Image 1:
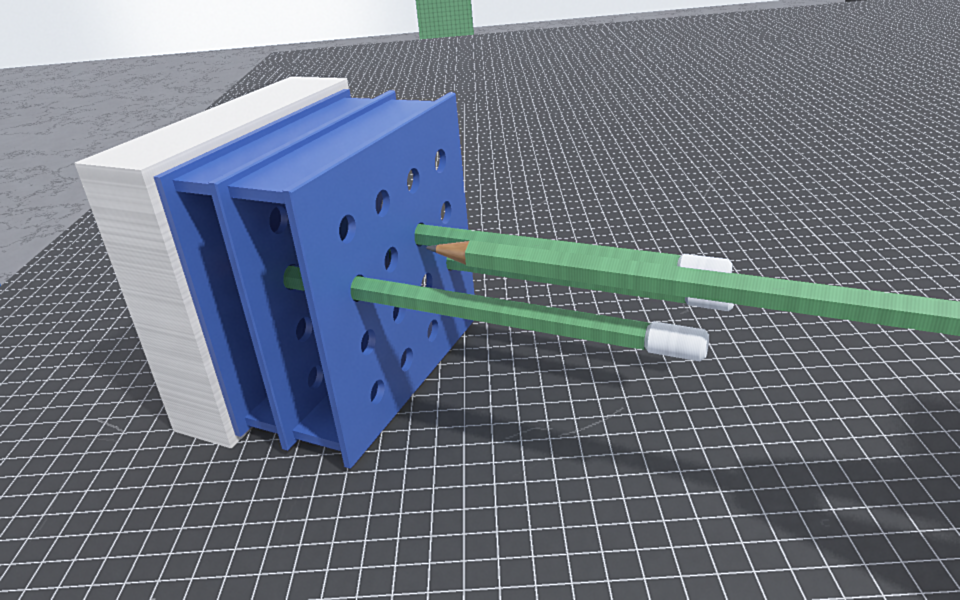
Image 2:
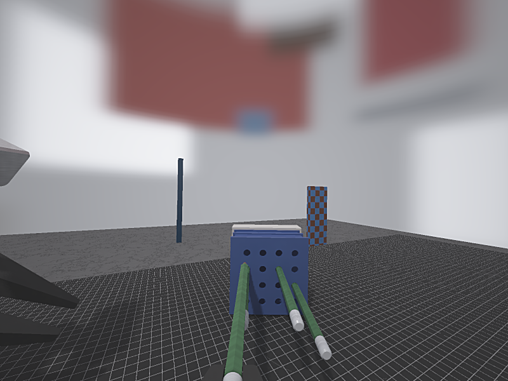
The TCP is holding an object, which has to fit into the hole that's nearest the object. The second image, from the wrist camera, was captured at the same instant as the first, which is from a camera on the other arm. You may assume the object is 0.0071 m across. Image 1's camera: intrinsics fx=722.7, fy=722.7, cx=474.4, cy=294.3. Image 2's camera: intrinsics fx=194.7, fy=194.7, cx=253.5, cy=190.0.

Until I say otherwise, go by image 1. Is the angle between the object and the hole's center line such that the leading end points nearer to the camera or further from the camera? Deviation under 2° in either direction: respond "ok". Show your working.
Leading end at (427, 247)
50 mm back along its center line: (629, 274)
If it were straight, that would be at (629, 274)
The difference has a component of 0.0 px nearer to the camera
At about 0.98 px/mm, that's 0.0 / 0.98 = 0.0 mm
Its rear end leans asin(0.0 / 50) = 0° that way
So: ok
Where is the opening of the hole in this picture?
(347, 229)
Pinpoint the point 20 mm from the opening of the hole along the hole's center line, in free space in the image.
(414, 237)
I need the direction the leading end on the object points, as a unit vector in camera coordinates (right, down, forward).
[-0.90, -0.14, 0.40]
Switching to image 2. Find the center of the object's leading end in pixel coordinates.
(244, 262)
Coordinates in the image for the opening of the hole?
(246, 253)
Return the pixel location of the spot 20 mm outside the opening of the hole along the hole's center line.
(246, 259)
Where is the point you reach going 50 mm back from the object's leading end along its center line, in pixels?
(242, 287)
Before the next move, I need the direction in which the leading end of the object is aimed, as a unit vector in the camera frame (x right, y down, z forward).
[-0.01, 0.01, 1.00]
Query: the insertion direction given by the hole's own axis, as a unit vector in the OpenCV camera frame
[-0.01, 0.01, 1.00]
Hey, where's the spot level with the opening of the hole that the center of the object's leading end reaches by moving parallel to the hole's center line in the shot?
(245, 254)
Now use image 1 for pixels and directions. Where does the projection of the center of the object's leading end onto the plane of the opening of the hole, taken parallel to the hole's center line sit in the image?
(345, 236)
